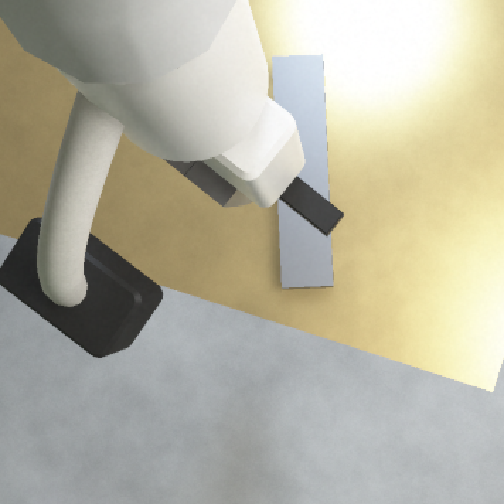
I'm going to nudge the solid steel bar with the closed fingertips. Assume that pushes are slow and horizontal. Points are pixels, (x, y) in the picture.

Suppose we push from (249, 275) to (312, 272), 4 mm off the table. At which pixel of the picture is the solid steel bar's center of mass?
(303, 172)

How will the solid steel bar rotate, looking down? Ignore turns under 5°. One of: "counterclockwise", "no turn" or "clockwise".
counterclockwise
